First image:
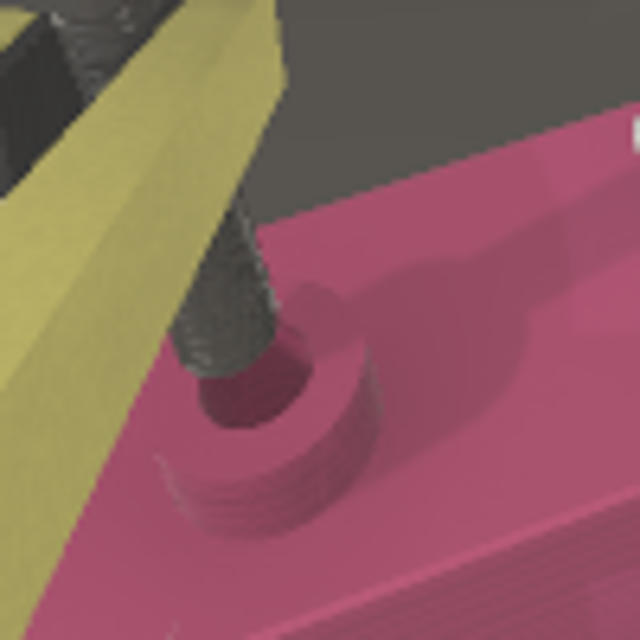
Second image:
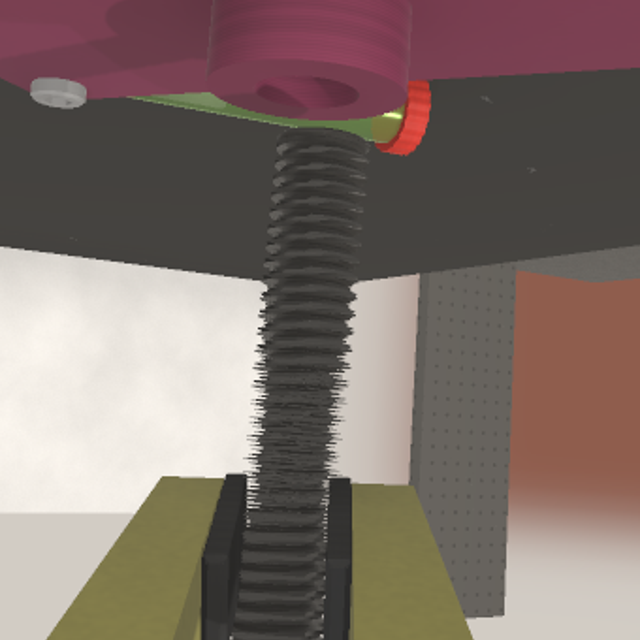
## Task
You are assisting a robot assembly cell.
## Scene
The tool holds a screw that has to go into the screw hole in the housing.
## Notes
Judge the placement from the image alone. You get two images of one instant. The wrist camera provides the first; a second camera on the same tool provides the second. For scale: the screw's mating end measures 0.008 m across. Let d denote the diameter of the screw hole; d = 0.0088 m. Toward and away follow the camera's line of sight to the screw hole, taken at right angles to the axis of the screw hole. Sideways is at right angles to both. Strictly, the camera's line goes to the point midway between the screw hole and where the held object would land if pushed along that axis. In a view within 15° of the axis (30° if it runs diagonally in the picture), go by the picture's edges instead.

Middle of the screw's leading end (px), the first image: (228, 332)
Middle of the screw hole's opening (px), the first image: (255, 374)
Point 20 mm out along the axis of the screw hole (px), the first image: (195, 200)
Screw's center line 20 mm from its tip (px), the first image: (169, 161)
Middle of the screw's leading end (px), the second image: (323, 140)
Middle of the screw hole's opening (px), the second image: (306, 92)
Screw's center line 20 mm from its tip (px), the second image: (300, 382)
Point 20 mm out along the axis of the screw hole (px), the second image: (289, 335)
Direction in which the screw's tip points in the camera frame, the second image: [0.09, -0.98, 0.20]
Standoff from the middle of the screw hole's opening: 3.7 mm
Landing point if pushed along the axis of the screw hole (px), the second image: (326, 97)
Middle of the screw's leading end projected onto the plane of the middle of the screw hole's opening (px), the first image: (238, 362)
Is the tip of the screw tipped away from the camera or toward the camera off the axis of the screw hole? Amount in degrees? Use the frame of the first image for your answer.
2.3° away
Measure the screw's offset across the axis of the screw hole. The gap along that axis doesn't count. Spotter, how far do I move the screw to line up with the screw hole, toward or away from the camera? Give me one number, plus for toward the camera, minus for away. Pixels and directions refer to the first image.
+1.8 mm
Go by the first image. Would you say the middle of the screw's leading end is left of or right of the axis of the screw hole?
Left
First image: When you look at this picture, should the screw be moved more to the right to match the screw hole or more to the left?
right
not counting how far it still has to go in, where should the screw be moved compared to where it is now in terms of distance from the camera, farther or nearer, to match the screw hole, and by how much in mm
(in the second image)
nearer, 1.0 mm
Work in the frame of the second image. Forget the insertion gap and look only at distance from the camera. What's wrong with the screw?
Too far from the camera.
